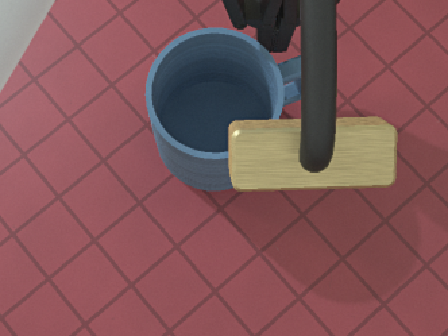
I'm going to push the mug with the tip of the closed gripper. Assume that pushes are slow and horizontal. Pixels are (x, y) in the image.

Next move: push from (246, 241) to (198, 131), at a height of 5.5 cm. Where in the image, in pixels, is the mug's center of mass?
(223, 114)

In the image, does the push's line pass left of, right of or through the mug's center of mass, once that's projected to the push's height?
Left of it

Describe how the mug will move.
It slides, and turns clockwise by about 20° (seen from above).
